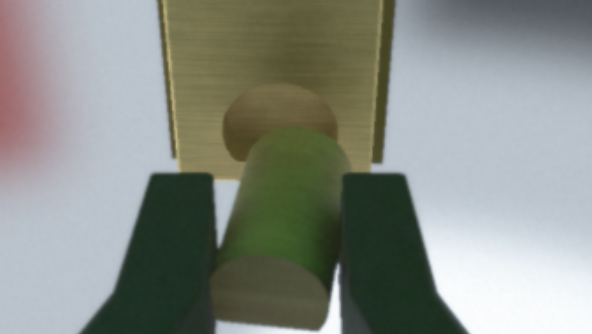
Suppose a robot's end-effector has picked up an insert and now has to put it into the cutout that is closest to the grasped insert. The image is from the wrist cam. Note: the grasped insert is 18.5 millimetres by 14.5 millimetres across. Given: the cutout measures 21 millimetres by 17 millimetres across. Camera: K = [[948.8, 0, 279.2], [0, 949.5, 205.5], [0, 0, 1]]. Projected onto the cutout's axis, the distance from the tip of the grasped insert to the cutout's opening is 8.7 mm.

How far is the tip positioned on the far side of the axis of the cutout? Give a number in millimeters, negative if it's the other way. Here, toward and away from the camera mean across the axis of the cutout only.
1.7
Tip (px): (299, 171)
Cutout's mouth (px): (280, 133)
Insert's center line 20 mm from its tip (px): (281, 246)
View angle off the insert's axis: 37.6 degrees
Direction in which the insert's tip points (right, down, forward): [0.16, -0.62, 0.77]
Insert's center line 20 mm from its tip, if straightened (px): (295, 248)
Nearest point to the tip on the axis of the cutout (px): (277, 162)
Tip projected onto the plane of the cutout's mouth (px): (300, 142)
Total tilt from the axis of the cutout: 6.4 degrees
